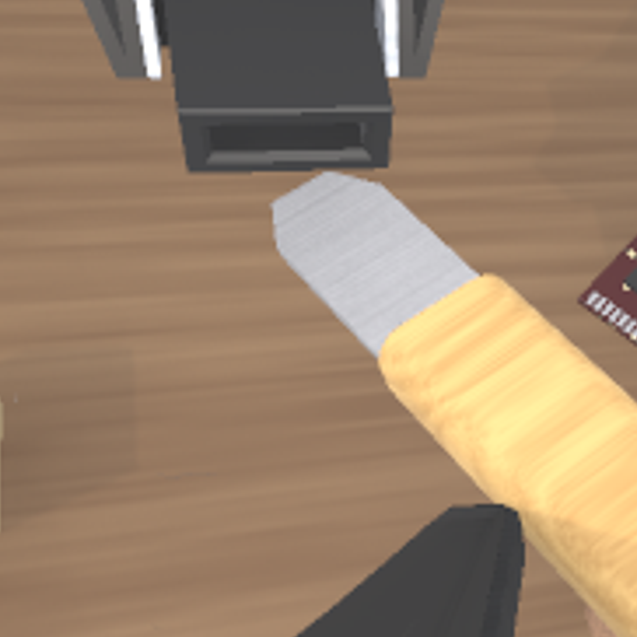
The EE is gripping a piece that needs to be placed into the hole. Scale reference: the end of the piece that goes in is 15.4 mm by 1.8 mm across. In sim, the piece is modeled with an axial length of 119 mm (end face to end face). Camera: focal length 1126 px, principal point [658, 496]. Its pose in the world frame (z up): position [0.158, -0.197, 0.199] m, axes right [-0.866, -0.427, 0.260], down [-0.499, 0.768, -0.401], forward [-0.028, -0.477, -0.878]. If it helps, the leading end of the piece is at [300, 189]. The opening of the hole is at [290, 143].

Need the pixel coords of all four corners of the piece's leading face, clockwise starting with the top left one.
[271, 202], [327, 170], [329, 176], [274, 208]

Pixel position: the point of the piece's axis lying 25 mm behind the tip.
[403, 292]

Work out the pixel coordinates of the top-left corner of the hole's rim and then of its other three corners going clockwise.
[209, 130], [366, 127], [365, 154], [213, 158]

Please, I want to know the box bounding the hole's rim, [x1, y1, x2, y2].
[209, 127, 366, 158]

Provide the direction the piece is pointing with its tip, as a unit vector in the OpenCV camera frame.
[-0.64, -0.61, 0.47]

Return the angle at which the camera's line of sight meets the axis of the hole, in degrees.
50

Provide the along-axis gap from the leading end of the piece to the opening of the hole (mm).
4

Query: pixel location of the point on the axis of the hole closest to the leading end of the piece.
[294, 167]

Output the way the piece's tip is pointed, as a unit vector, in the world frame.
[0.84, -0.42, -0.33]

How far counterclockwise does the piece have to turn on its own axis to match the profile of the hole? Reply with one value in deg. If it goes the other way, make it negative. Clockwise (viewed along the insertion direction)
-14

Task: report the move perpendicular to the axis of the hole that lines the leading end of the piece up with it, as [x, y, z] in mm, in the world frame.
[0.5, 0.5, 4.4]

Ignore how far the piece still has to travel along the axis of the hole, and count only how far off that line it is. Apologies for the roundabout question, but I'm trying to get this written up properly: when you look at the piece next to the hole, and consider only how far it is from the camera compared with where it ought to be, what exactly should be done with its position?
Move it closer to the camera

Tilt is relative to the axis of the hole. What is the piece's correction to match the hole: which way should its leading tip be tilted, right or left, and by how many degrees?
Right, 23 degrees

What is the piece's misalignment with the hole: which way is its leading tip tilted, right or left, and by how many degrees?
Left, 23 degrees

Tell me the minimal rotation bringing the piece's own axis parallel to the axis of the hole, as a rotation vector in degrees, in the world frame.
[-15, -13, -22]

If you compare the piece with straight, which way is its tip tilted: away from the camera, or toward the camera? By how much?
Away from the camera, 19 degrees

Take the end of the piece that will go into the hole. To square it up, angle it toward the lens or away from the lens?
Toward the lens

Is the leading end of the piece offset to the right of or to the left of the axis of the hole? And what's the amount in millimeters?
0 mm

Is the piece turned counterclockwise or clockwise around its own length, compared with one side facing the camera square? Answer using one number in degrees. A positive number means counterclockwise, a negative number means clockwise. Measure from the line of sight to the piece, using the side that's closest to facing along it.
-17

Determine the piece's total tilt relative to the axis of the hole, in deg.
29
